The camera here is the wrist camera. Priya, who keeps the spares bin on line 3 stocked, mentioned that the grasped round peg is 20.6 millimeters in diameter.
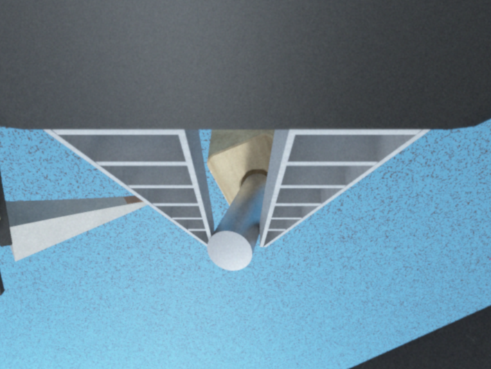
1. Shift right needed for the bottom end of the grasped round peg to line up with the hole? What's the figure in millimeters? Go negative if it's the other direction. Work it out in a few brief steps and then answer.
Tip at (258, 188), hole at (257, 184)
Gap along the axis ≈ 5.9 mm
Pushed straight in, it lands at (257, 183)
Its miss has a component of 0.4 px right
Scale that way ≈ 1.48 px/mm
Offset = 0.4 / 1.48 = 0.3 mm
Answer: -0.3
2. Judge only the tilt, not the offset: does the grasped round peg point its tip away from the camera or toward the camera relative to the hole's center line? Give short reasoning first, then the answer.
Tip at (258, 188)
50 mm back along its center line: (242, 222)
If it were straight, that would be at (262, 241)
The difference has a component of 17.2 px toward the camera
At about 1.39 px/mm, that's 17.2 / 1.39 = 12.4 mm
Its back end leans asin(12.4 / 50) = 14° that way, so its tip points away from the camera
Answer: Away
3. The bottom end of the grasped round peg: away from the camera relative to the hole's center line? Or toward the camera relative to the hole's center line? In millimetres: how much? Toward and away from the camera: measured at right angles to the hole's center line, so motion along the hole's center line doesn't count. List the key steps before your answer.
Tip at (258, 188), hole at (257, 184)
Gap along the axis ≈ 5.9 mm
Pushed straight in, it lands at (257, 183)
Its miss has a component of 0.7 px toward the camera
Scale that way ≈ 1.26 px/mm
Offset = 0.7 / 1.26 = 0.6 mm
Answer: Toward, 0.6 mm
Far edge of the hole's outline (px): (258, 197)
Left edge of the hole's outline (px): (241, 186)
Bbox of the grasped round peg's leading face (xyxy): [242, 173, 273, 203]
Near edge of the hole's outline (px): (255, 170)
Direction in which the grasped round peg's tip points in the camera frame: [0.22, -0.52, 0.83]
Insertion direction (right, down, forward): [0.00, -0.71, 0.70]
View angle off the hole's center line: 33°
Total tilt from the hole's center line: 18°
